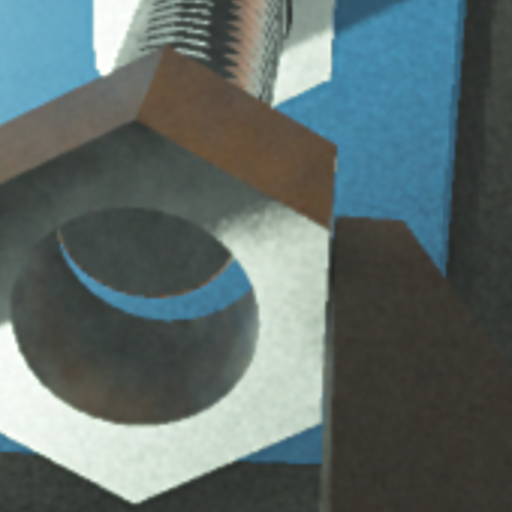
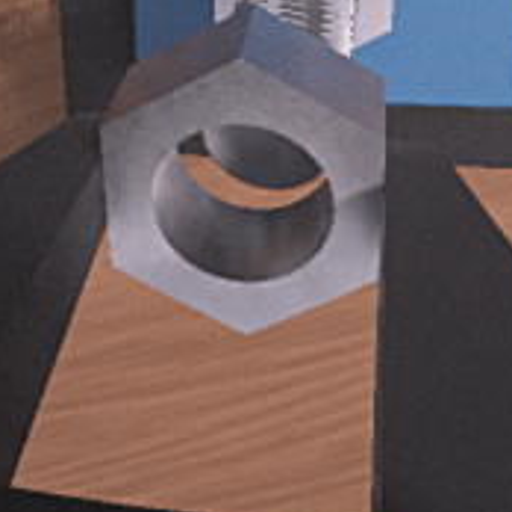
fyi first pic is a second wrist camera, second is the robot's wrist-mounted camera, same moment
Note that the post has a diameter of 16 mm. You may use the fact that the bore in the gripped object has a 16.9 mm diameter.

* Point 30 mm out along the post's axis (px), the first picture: (72, 458)
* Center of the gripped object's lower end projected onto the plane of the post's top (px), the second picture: (257, 129)
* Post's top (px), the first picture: (149, 213)
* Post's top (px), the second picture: (272, 128)
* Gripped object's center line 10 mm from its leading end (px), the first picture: (144, 291)
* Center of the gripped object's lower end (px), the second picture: (255, 137)
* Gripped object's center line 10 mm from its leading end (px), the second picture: (246, 186)

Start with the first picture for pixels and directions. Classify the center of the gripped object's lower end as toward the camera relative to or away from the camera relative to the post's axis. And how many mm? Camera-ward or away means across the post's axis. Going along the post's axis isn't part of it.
Toward, 1 mm
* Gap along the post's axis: 2 mm
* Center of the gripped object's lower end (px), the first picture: (166, 223)
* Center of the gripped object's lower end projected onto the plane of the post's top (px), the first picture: (169, 212)
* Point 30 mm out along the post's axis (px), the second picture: (238, 299)
